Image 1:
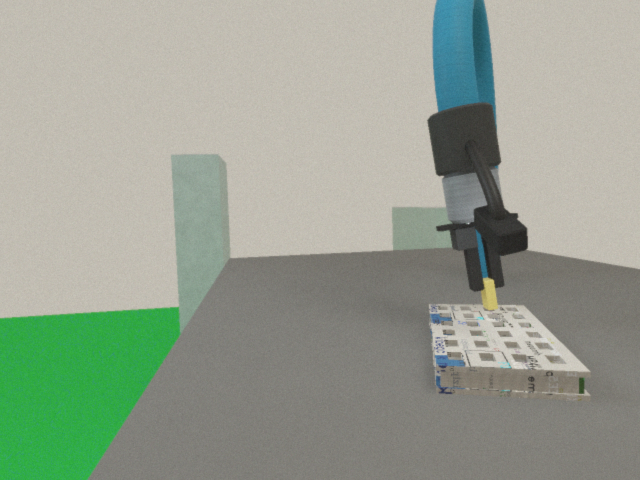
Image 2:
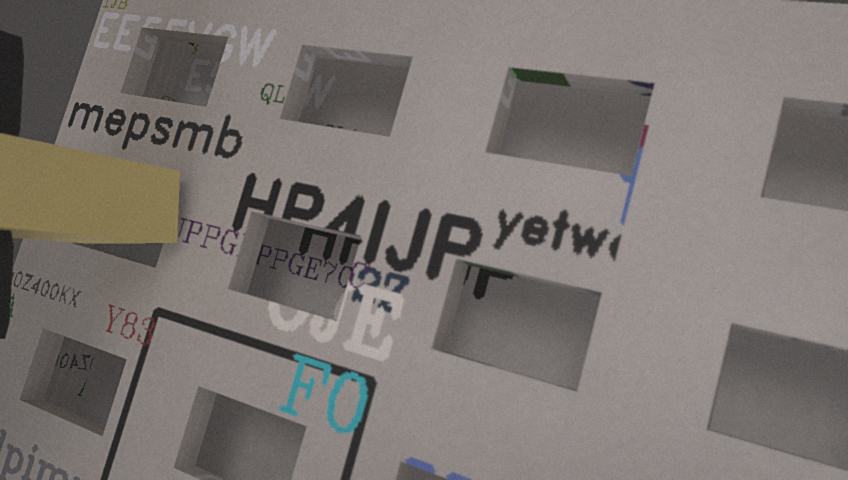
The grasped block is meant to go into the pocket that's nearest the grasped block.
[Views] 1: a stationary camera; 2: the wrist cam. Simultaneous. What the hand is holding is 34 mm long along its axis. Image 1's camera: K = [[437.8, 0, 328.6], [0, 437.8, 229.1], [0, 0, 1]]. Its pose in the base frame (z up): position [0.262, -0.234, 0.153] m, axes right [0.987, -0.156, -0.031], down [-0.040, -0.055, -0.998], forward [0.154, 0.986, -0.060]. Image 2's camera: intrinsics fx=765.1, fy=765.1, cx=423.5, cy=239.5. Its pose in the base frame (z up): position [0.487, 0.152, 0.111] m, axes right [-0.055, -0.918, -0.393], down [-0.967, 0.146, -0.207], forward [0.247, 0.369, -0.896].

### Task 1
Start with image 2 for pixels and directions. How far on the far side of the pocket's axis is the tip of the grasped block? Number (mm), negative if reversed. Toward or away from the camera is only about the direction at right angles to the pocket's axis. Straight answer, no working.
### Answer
-3.7

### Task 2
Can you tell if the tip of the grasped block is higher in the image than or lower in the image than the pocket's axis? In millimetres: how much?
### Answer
Higher, 2.1 mm

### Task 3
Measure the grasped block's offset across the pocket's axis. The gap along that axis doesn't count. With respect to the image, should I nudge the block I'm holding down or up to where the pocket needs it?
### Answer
down

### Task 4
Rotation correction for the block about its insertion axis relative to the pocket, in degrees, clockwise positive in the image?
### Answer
+12

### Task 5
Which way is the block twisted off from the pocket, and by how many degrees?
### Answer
Counterclockwise, 12°

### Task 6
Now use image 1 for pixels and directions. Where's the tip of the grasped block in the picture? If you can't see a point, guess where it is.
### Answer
(490, 308)

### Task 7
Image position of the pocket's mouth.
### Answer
(488, 308)

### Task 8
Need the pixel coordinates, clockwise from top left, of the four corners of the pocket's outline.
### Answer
(482, 306), (492, 307), (495, 310), (484, 310)

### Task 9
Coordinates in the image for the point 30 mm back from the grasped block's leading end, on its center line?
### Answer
(486, 282)

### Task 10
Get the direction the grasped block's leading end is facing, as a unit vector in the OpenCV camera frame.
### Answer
[0.17, 0.98, 0.04]

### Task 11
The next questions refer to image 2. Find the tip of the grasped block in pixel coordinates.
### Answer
(135, 208)

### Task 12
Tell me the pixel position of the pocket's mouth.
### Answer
(123, 219)

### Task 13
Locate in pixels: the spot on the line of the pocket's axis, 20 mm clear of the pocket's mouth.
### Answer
(11, 184)

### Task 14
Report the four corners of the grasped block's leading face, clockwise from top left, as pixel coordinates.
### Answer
(96, 178), (179, 174), (177, 240), (93, 241)

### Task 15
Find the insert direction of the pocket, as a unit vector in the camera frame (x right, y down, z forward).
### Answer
[0.39, 0.21, 0.90]

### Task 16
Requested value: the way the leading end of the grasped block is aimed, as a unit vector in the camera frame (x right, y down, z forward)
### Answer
[0.42, 0.07, 0.91]

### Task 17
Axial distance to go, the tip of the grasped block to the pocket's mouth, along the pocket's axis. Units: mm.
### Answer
1.9 mm

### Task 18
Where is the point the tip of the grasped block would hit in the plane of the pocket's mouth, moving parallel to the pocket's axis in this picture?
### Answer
(144, 211)

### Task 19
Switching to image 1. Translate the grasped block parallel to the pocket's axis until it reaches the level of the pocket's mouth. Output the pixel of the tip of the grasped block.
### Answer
(490, 309)
